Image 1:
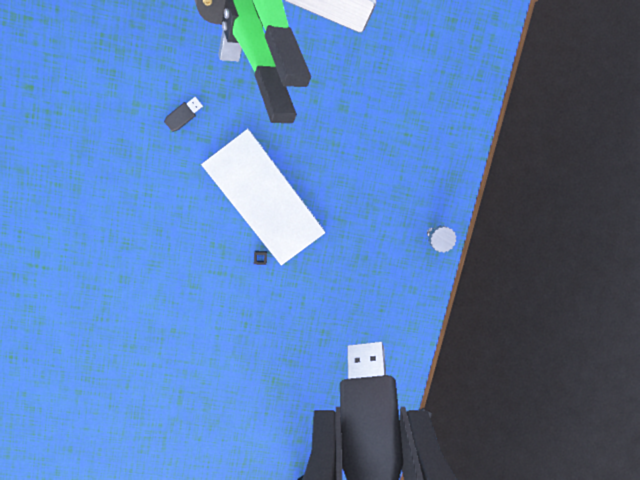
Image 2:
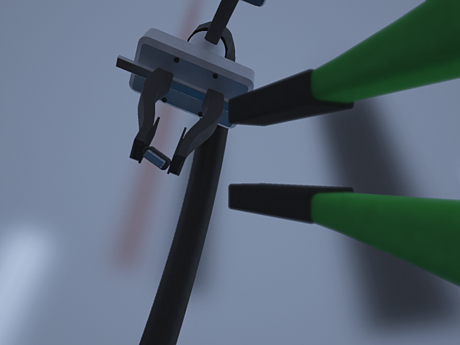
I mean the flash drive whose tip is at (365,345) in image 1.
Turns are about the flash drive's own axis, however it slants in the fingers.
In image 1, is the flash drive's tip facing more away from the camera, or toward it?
away

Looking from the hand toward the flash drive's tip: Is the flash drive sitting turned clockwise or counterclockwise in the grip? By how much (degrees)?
15° counterclockwise
